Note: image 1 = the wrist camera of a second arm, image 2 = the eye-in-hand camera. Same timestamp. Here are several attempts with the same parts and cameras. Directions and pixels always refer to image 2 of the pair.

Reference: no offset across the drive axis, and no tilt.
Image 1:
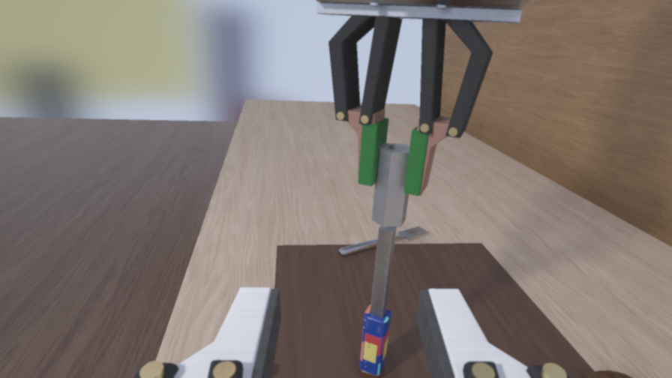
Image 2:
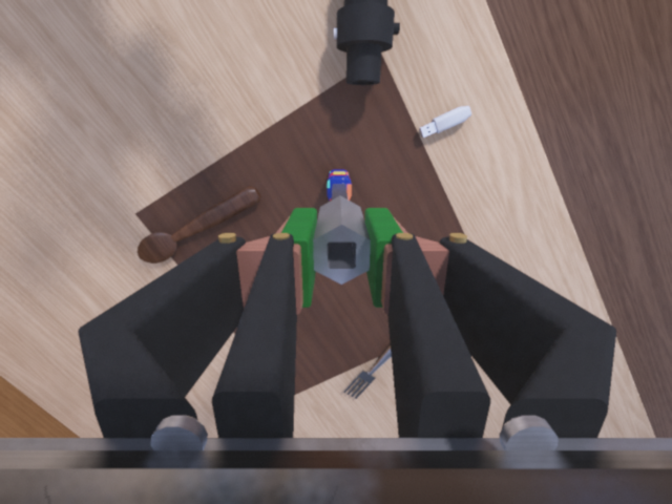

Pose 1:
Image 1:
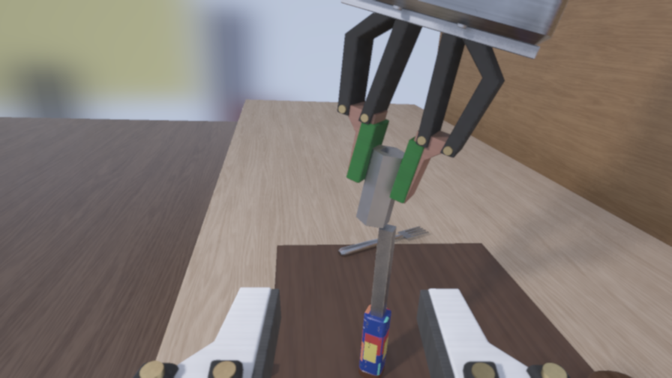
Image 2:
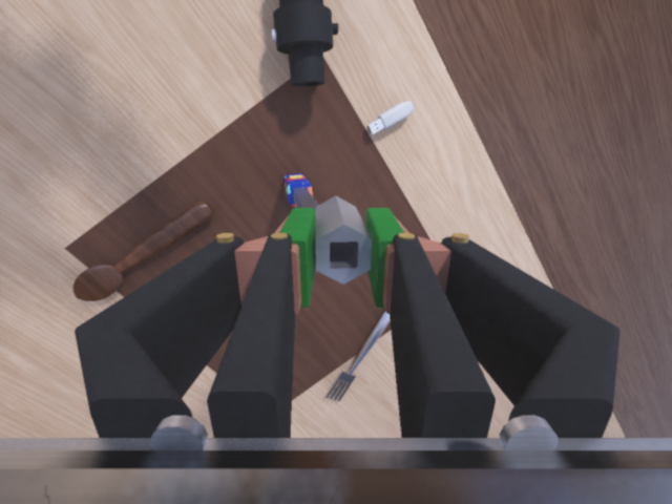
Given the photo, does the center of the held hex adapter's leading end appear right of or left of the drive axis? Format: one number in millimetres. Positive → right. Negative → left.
11
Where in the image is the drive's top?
(313, 218)
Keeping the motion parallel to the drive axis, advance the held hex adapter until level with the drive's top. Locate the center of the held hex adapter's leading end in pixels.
(334, 216)
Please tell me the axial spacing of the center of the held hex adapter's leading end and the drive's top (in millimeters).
3 mm
